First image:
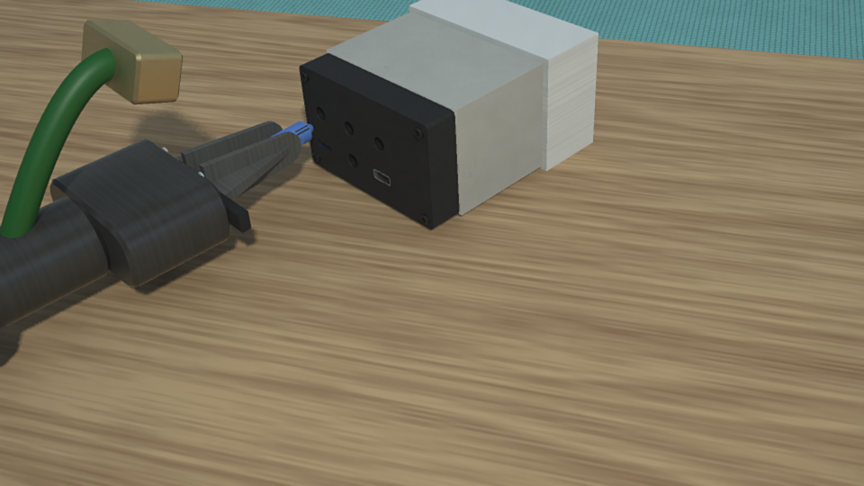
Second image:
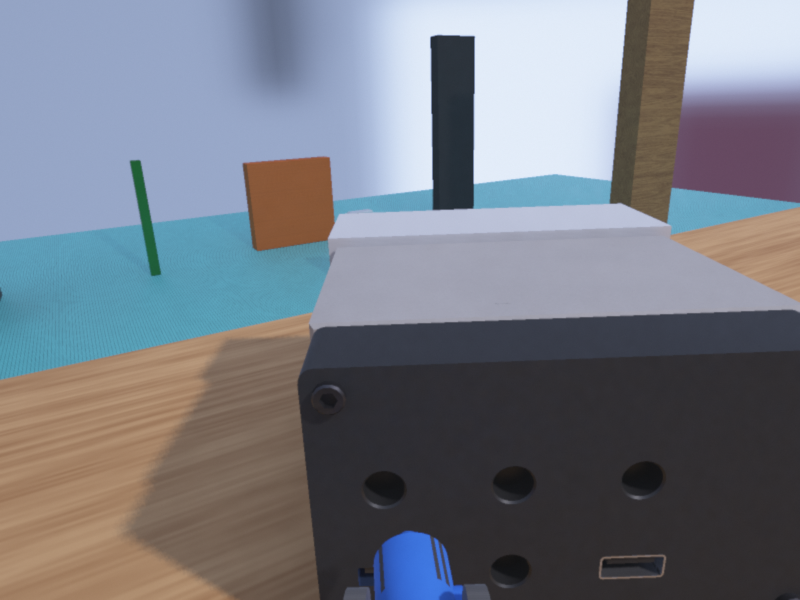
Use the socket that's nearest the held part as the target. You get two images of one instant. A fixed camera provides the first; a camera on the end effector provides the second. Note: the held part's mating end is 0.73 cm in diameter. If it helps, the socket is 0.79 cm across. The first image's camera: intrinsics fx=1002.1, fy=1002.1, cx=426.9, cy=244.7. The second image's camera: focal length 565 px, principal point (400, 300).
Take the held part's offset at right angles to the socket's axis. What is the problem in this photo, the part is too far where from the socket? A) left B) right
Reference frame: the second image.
B
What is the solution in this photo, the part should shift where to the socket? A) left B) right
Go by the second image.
A
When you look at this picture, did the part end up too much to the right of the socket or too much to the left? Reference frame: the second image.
right
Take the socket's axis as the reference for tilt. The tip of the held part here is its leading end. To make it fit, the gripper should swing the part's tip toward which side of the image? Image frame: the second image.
Right
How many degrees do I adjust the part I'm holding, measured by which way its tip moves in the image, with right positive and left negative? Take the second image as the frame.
4°
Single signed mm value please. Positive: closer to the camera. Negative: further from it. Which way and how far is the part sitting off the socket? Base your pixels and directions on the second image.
-2.5
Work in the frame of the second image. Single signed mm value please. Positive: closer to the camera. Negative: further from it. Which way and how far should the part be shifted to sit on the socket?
2.5
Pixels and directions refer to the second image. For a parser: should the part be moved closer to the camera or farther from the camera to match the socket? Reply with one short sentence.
It should be moved closer to the camera.
